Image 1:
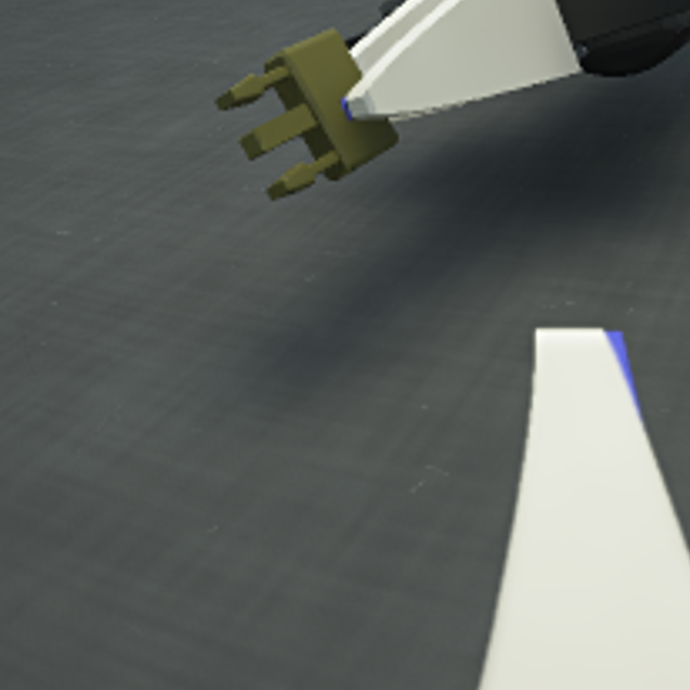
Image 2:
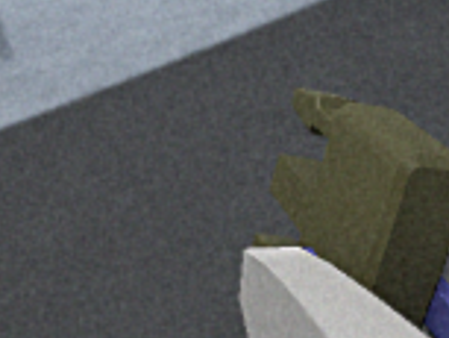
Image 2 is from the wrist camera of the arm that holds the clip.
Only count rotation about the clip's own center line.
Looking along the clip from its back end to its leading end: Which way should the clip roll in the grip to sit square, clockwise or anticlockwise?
anticlockwise
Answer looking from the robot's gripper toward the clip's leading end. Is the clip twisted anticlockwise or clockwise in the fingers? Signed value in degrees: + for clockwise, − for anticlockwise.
11
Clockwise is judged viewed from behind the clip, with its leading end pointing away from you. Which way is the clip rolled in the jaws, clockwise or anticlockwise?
clockwise
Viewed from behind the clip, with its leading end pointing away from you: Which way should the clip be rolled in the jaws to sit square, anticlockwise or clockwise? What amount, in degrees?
11° anticlockwise
